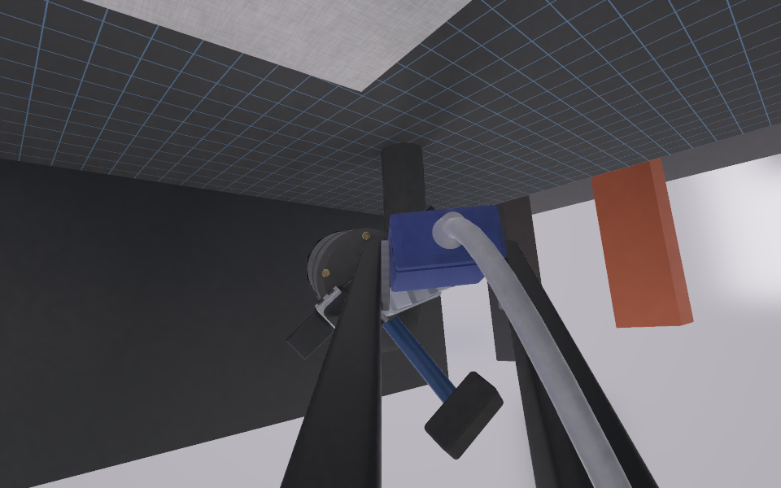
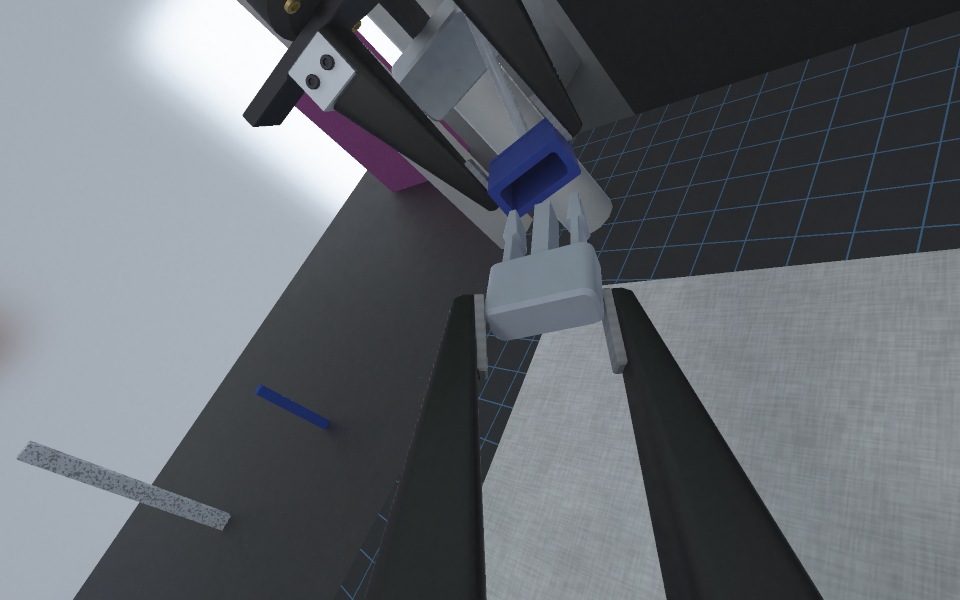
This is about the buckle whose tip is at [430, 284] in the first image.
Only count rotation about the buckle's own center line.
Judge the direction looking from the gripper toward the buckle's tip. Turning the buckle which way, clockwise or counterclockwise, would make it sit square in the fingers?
Clockwise
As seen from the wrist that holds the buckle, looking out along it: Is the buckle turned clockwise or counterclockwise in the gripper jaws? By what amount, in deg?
Counterclockwise, 22.4°
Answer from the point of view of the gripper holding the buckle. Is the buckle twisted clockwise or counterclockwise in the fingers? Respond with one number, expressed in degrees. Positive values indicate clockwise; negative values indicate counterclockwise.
-22.4
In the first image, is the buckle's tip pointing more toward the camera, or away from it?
Toward
